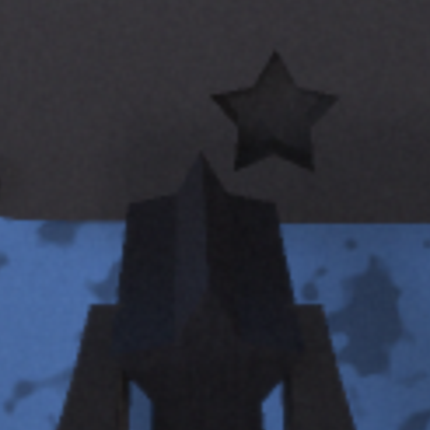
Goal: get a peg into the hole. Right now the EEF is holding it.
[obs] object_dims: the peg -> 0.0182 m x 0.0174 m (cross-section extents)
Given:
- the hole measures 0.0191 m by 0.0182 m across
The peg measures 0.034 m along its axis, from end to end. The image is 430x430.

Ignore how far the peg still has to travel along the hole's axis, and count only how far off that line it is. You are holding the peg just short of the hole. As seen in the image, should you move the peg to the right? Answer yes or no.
Yes

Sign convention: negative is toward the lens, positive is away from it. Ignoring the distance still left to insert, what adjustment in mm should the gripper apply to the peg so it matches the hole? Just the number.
-4.5

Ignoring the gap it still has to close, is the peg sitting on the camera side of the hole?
No
